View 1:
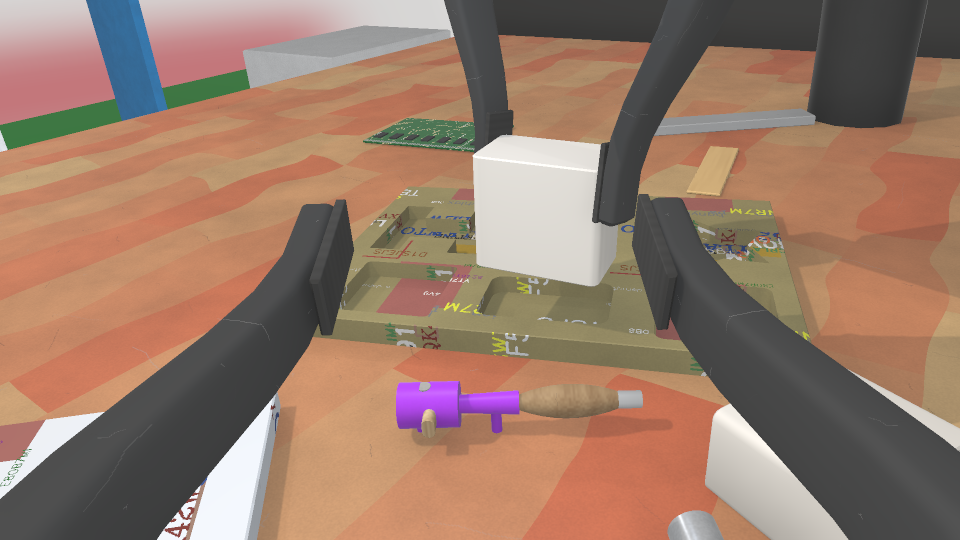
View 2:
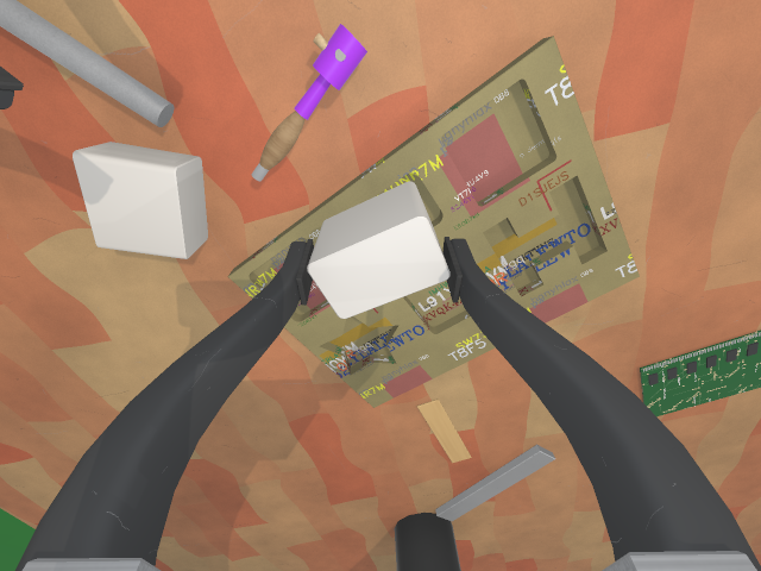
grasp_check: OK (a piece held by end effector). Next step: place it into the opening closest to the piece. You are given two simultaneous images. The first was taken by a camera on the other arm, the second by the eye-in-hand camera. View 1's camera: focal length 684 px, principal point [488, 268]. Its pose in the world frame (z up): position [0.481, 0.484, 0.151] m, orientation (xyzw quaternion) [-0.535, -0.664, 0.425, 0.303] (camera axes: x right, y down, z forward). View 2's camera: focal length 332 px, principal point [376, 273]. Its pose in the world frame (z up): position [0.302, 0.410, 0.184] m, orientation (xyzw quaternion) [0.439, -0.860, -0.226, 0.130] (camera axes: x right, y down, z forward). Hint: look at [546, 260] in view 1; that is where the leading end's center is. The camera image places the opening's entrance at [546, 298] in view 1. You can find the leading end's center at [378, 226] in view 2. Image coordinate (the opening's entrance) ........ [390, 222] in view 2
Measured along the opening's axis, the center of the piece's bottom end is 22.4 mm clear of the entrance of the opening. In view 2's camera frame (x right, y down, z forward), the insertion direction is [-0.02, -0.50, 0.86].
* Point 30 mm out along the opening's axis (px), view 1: [545, 232]
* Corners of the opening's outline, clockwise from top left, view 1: [493, 275], [614, 284], [607, 325], [474, 313]
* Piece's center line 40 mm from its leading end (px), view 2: [378, 268]
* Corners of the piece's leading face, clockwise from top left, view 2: [322, 222], [412, 180], [433, 231], [348, 266]
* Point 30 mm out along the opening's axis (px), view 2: [393, 245]
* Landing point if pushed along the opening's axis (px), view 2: [377, 210]
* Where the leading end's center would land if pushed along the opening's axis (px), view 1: [547, 310]
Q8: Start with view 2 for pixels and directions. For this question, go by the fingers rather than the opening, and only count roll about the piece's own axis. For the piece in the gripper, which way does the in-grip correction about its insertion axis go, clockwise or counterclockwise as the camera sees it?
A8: clockwise
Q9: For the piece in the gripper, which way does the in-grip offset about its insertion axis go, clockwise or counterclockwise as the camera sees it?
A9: counterclockwise
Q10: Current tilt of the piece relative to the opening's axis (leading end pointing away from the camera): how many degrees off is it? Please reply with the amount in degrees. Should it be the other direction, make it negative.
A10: -1
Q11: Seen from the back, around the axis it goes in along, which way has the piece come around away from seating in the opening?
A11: Clockwise
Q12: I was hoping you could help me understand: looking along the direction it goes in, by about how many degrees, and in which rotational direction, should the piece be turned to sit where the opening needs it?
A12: 10° counterclockwise
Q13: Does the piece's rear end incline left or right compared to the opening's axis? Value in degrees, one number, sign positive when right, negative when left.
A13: -1
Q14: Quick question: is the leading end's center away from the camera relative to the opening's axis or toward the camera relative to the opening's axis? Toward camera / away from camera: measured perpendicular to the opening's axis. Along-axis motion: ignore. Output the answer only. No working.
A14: Toward
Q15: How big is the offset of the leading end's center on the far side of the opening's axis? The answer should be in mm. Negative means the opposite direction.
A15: -7
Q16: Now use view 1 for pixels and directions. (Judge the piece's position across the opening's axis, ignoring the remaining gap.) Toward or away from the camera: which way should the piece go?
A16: Away from the camera
